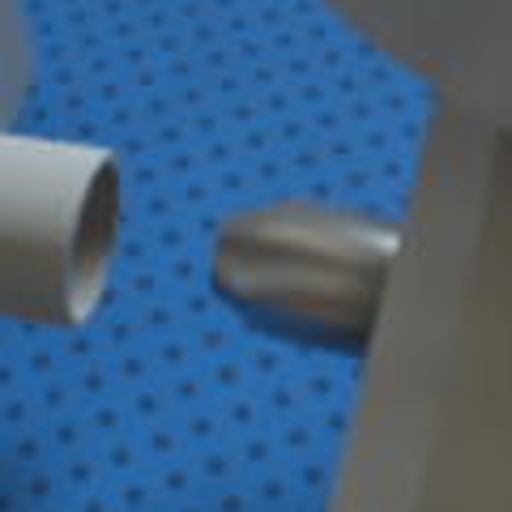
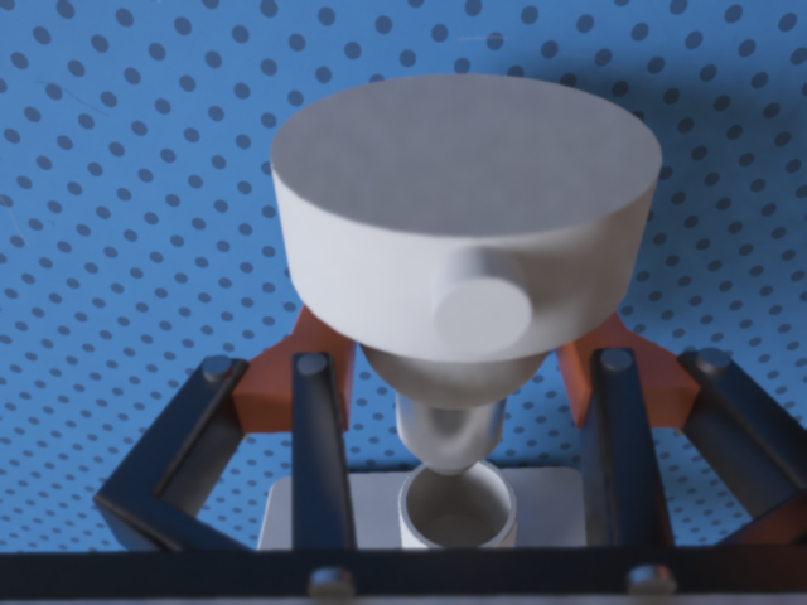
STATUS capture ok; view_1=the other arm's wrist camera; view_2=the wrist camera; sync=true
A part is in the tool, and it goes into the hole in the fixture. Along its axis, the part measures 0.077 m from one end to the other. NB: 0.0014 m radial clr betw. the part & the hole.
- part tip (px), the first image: (220,252)
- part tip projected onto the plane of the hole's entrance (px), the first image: (99,229)
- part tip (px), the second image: (448,450)
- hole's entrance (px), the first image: (95,241)

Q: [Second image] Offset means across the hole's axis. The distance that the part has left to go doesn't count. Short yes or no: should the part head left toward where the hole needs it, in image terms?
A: No

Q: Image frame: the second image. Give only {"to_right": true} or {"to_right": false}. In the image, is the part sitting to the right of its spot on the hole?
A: {"to_right": false}
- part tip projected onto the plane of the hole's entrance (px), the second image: (449,502)
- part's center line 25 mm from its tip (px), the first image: (373,288)
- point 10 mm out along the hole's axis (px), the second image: (457,476)

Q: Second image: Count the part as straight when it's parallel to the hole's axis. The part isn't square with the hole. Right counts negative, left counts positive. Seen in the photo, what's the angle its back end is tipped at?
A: -2°

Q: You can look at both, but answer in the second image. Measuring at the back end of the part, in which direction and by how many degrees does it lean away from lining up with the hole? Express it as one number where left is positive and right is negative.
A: -2°
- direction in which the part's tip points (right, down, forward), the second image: [0.02, 0.78, 0.63]
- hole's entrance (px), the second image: (457,500)
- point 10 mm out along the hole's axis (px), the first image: (155,252)

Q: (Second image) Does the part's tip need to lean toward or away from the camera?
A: It needs to lean toward the camera.

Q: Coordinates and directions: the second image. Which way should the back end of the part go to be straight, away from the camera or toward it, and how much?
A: Away from the camera, 2 degrees.
